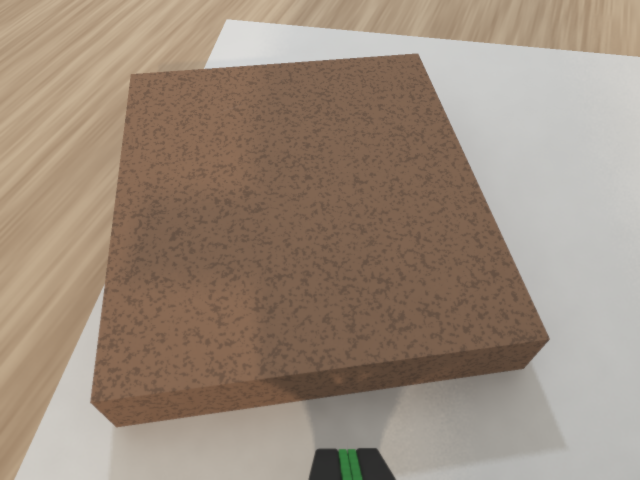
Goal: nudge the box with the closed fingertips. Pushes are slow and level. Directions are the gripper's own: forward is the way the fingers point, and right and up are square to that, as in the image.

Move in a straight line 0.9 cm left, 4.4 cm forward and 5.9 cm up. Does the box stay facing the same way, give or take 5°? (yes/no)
yes

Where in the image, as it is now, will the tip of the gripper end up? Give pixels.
[309, 244]
